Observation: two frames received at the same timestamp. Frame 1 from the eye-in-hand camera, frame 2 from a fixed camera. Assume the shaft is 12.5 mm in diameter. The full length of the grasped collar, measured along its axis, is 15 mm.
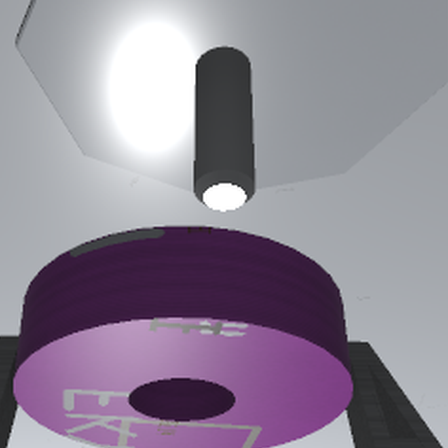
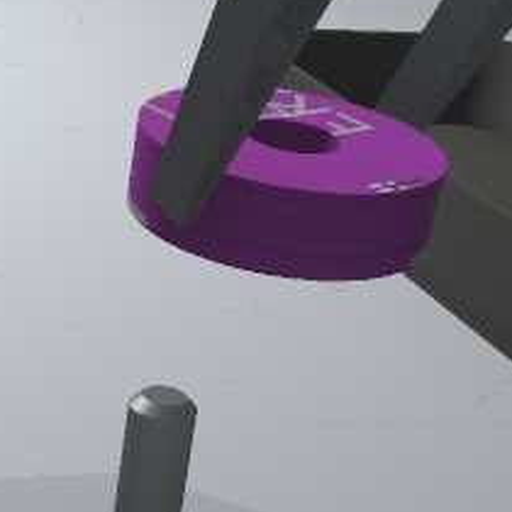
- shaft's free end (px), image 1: x=224, y=197
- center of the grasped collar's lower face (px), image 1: x=181, y=319
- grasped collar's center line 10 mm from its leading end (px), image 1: x=181, y=374
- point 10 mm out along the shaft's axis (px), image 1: x=225, y=238
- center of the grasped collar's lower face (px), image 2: x=277, y=220
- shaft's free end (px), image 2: x=164, y=395
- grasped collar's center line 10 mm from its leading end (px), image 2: x=287, y=163
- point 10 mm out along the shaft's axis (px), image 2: x=172, y=343
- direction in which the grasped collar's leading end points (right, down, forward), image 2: [-0.13, 0.82, 0.56]
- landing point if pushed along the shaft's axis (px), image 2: x=244, y=409
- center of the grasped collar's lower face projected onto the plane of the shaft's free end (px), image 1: x=185, y=156

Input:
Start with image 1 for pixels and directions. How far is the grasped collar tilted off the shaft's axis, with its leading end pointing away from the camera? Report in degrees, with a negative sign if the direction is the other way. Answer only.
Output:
1

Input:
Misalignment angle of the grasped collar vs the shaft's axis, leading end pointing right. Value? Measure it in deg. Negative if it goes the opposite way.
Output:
-1

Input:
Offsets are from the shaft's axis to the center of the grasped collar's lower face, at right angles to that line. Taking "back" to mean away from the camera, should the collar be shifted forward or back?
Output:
back
